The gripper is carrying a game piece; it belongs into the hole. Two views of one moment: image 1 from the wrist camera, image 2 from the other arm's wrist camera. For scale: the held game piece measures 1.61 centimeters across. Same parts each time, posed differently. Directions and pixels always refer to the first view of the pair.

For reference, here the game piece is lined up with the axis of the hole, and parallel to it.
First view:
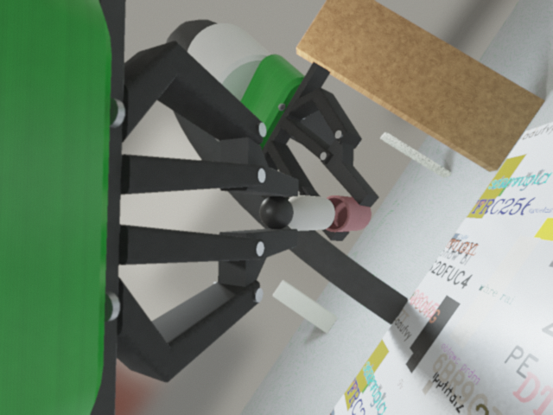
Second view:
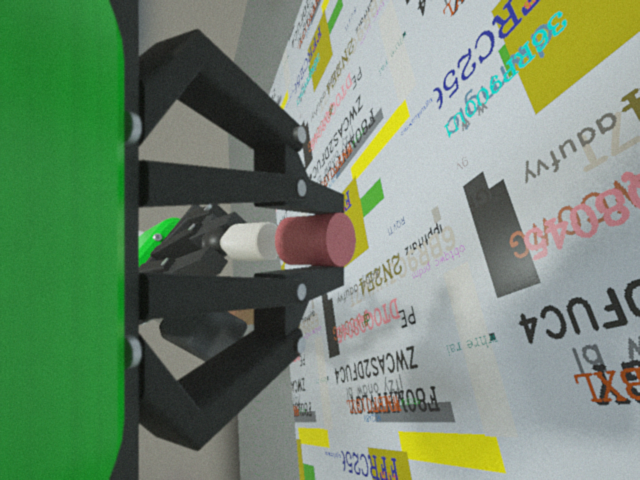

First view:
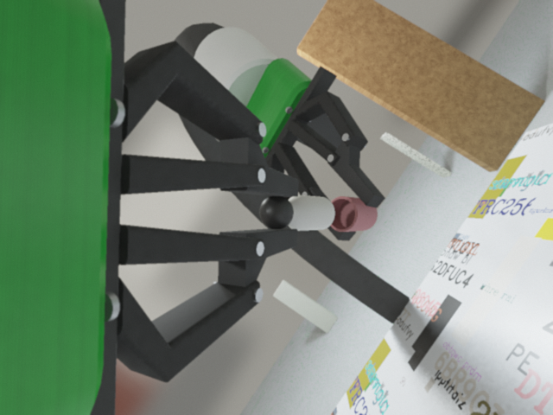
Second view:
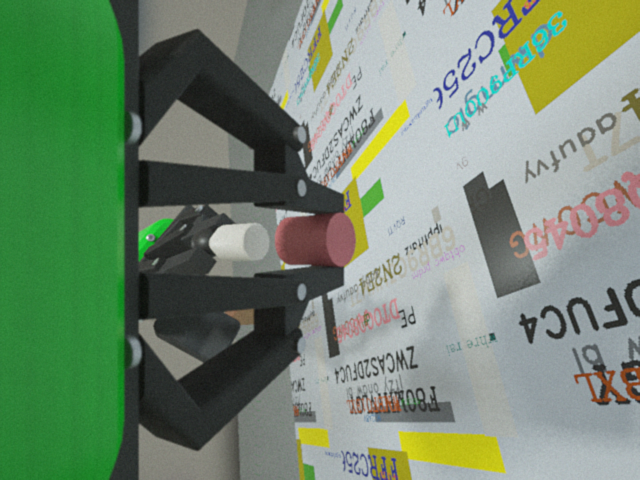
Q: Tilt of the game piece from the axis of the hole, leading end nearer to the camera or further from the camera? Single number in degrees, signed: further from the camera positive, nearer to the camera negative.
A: 0

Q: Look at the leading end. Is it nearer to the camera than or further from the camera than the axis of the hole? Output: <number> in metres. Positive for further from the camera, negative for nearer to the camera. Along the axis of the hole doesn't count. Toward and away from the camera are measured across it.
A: 0.0001

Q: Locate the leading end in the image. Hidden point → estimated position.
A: [321, 213]

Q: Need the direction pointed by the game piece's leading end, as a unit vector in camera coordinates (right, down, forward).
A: [0.67, 0.02, 0.75]

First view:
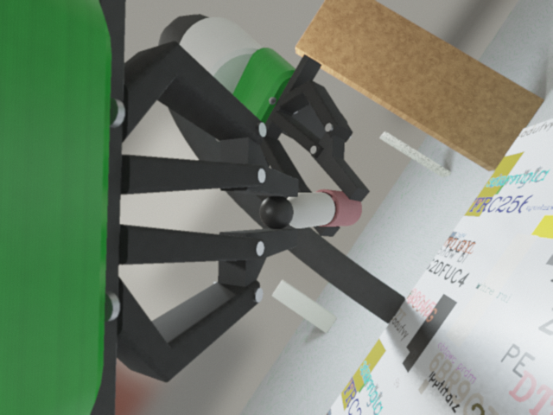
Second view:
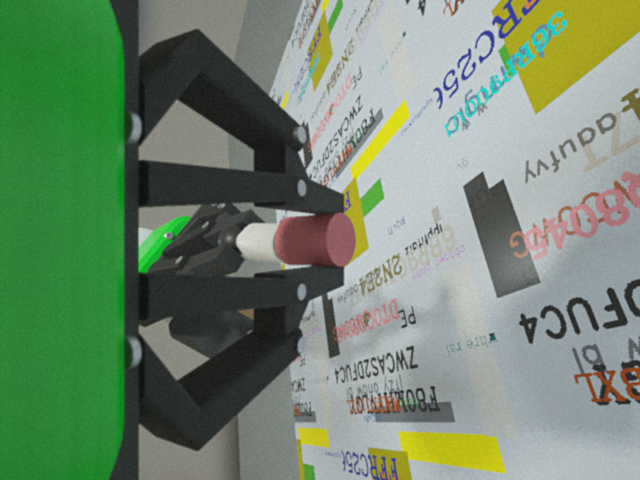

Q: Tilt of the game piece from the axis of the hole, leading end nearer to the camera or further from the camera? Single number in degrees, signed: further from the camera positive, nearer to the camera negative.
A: 0

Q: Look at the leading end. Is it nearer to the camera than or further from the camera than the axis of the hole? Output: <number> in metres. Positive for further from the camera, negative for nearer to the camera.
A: -0.0020

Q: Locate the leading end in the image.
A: [321, 208]

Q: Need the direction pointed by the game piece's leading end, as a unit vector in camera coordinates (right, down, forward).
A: [0.67, -0.04, 0.74]

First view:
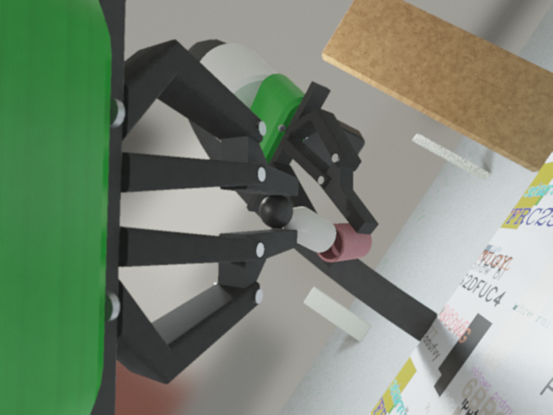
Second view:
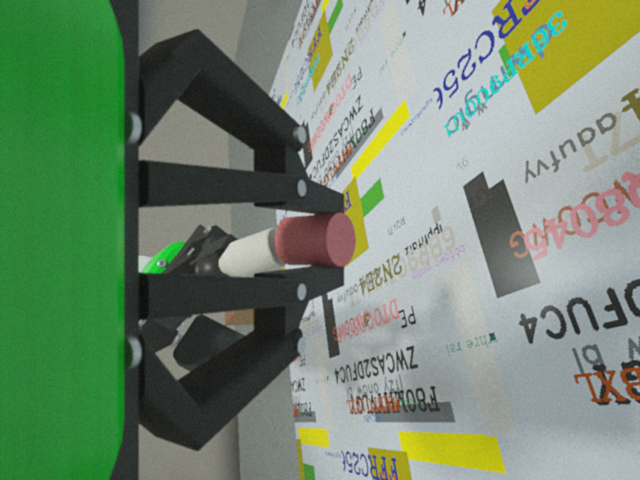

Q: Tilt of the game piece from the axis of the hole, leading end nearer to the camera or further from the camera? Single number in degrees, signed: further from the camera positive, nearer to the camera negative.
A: 3

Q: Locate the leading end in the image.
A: [322, 236]

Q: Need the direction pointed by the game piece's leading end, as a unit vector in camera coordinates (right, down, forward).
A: [0.68, 0.38, 0.63]

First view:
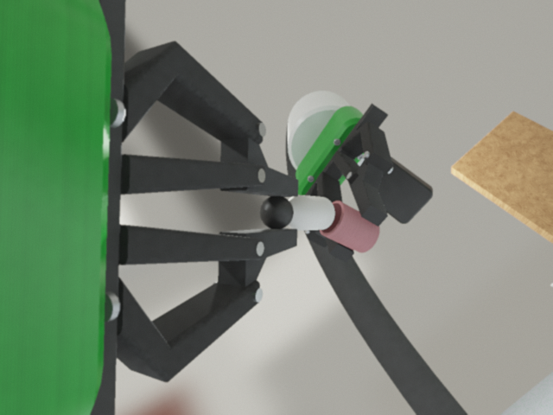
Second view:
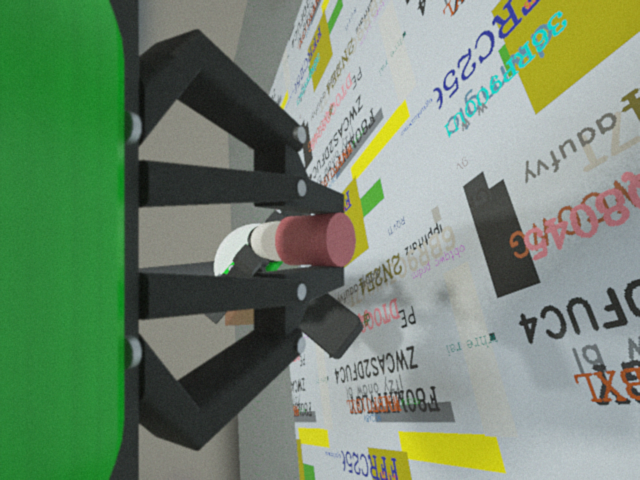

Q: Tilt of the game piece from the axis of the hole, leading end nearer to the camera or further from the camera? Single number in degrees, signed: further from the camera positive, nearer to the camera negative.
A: 30

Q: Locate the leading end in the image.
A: [321, 213]

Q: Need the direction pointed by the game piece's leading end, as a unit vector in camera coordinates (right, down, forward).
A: [0.67, 0.02, 0.75]

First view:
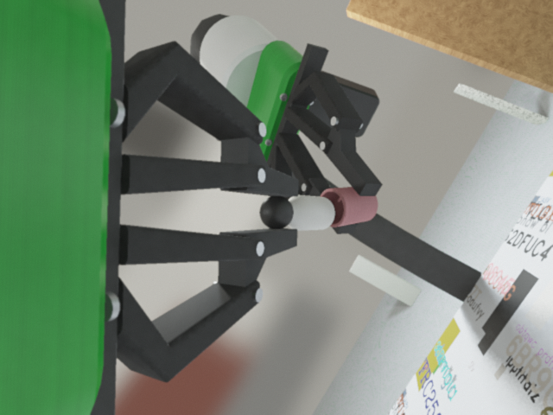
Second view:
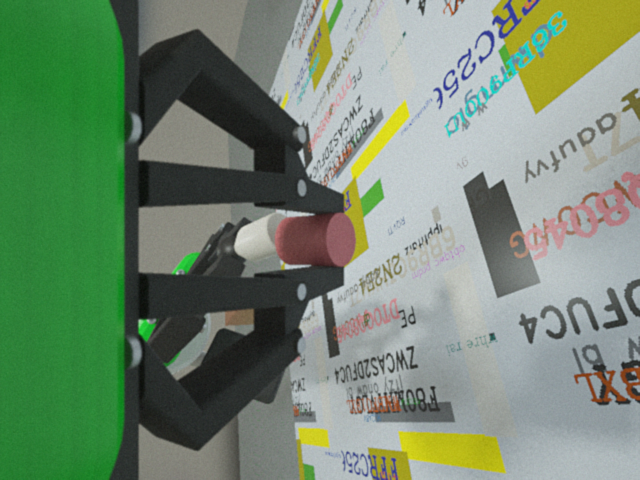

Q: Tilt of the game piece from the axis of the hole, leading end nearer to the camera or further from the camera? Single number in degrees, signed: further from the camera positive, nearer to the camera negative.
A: 13

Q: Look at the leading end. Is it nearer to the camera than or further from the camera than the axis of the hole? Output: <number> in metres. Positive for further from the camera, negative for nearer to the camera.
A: 0.0035

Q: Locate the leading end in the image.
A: [321, 213]

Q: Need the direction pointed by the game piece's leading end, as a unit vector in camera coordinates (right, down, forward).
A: [0.67, 0.02, 0.75]
